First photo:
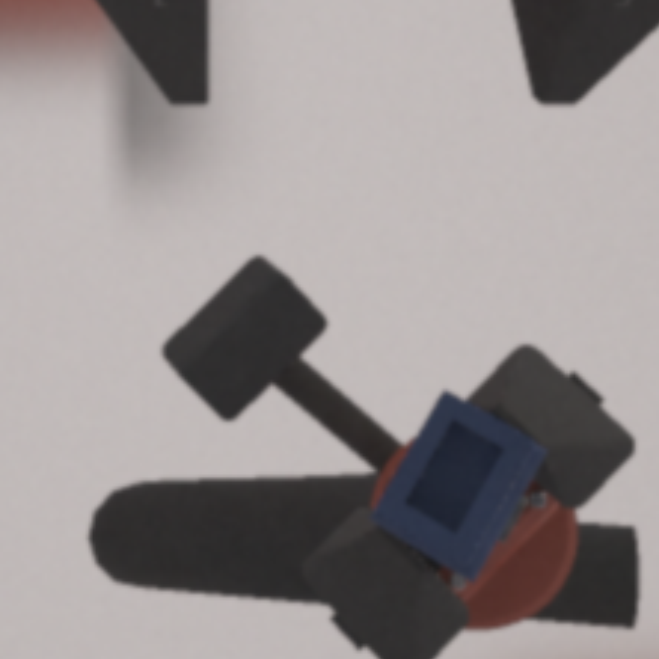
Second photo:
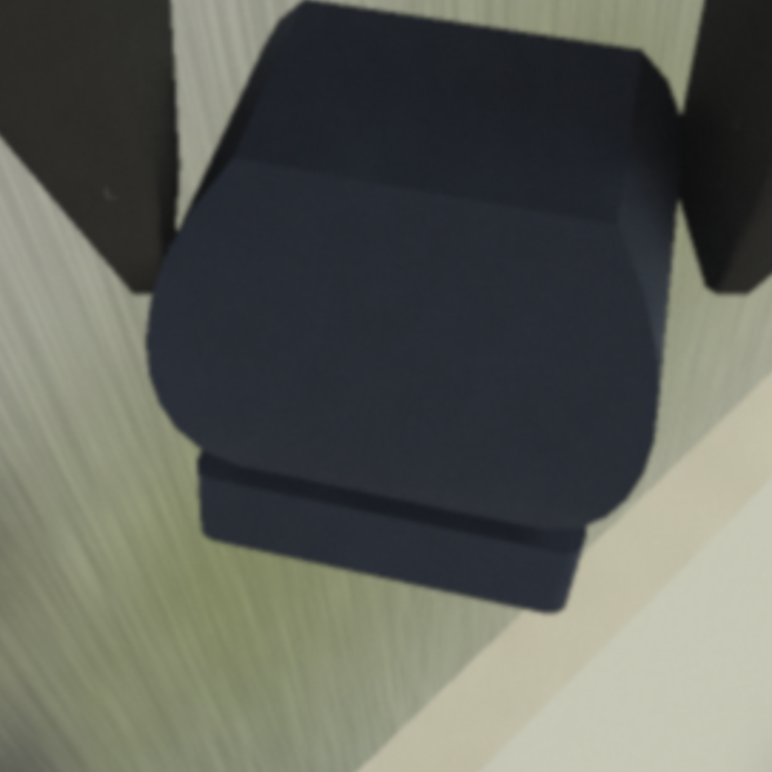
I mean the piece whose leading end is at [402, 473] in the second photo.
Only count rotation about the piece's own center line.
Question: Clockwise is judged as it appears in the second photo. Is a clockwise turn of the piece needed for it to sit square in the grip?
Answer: no
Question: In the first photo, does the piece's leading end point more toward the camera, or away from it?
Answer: toward
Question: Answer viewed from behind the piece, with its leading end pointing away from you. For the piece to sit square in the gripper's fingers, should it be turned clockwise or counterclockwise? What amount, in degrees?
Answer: counterclockwise, 14 degrees
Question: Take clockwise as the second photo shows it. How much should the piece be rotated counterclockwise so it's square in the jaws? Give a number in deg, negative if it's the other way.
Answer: +14
